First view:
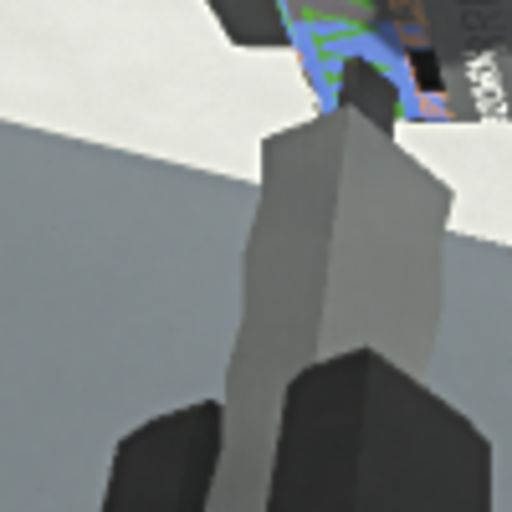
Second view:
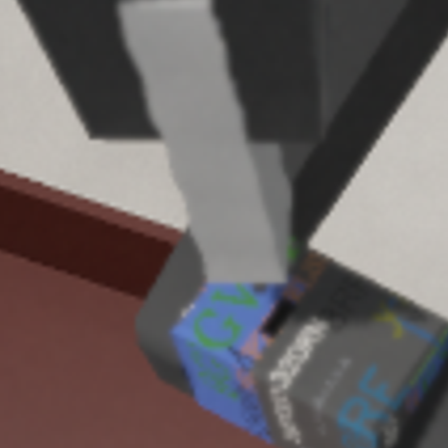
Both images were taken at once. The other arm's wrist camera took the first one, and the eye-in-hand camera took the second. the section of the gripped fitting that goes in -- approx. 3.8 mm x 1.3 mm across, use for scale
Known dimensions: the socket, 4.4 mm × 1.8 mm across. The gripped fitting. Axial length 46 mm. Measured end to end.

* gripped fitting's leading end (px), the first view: [371, 73]
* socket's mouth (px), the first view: [425, 69]
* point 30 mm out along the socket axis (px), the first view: [377, 472]
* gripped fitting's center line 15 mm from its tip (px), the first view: [345, 270]
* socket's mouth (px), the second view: [278, 317]
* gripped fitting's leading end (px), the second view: [261, 276]
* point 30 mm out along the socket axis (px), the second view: [225, 134]
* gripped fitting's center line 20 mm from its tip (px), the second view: [226, 155]
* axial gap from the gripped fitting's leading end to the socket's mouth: 2 mm
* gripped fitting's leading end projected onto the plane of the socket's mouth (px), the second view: [264, 287]
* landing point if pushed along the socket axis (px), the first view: [375, 47]

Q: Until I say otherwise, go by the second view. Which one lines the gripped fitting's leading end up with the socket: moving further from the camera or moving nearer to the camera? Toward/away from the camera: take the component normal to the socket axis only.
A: nearer

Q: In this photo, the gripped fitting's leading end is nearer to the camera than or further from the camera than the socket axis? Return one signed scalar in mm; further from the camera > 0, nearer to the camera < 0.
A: 3

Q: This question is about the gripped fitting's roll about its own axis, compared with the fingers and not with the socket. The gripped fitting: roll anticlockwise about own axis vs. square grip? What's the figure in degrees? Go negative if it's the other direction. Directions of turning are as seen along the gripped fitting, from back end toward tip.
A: 0

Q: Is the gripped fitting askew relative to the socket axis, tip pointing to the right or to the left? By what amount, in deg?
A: 0°

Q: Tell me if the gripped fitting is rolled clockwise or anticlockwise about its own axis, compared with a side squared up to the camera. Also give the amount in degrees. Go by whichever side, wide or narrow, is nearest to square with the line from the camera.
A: Can't tell exactly from this view: probably between 23° clockwise and 5° anticlockwise. I'd look again from closer, or from another side.

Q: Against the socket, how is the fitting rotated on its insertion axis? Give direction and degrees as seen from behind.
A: Anticlockwise 30°

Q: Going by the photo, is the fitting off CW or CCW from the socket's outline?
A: It's off 30° CCW.
